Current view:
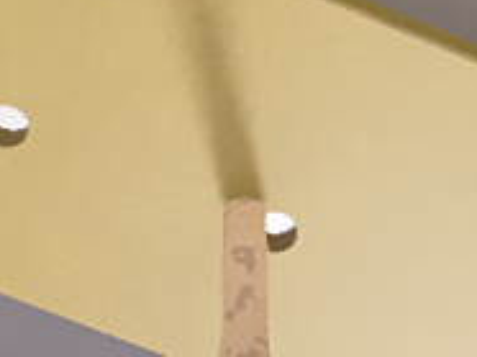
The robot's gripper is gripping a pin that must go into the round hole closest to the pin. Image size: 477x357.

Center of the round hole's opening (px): [274, 233]
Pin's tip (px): [245, 214]
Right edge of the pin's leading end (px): [266, 215]
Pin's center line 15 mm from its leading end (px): [244, 320]
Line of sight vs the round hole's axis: 40°

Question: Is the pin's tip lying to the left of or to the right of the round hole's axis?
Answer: Left

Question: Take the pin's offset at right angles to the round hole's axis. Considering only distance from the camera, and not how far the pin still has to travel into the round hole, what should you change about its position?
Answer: Move it farther from the camera

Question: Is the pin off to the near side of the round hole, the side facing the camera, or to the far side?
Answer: near

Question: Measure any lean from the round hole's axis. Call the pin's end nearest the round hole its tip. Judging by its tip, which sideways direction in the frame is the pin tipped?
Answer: Left

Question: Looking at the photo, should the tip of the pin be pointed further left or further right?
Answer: It should be pointed further right.
